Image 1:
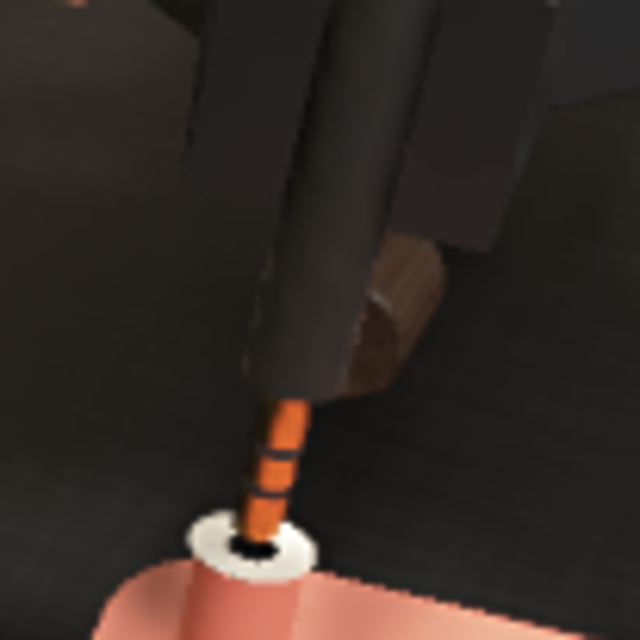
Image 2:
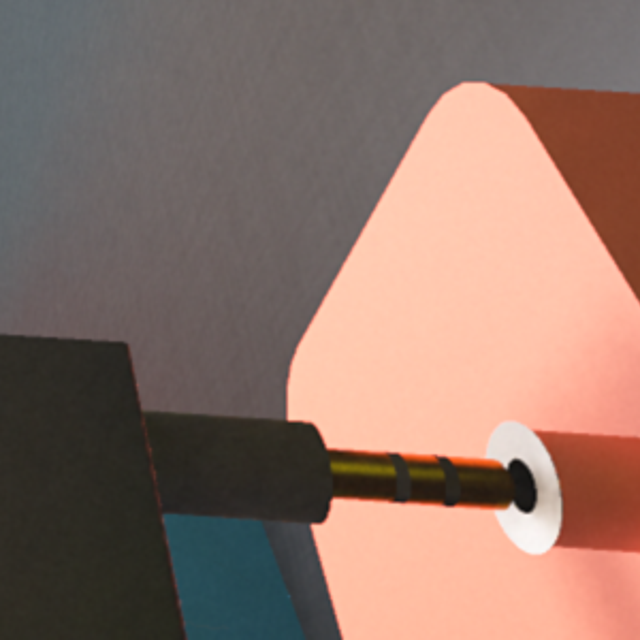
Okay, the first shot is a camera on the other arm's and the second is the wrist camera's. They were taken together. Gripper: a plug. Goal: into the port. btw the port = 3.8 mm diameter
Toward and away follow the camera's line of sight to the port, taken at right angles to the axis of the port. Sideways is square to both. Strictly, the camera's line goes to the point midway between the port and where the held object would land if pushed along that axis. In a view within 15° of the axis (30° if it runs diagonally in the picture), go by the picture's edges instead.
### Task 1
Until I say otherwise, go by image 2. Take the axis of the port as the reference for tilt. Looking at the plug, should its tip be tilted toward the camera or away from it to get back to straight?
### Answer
away
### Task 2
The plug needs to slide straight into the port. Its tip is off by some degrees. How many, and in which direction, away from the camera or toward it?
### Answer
2 degrees, toward the camera.
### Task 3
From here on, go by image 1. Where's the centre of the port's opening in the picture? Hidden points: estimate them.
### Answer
[252, 547]
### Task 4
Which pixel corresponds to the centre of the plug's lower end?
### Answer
[254, 532]
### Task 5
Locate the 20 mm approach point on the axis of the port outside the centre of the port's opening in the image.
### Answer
[300, 317]
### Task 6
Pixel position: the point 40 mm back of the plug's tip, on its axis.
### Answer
[372, 59]
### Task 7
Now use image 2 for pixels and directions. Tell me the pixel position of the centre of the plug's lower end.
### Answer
[505, 485]
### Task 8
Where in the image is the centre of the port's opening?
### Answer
[521, 485]
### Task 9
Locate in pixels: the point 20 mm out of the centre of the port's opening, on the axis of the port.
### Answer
[251, 467]
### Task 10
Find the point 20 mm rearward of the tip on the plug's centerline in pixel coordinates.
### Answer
[232, 466]
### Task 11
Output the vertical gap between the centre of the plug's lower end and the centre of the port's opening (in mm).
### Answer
1 mm
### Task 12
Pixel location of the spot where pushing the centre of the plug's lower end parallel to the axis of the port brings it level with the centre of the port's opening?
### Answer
[522, 486]
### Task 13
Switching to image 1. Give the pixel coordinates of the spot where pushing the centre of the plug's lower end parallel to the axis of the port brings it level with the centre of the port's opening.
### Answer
[251, 546]
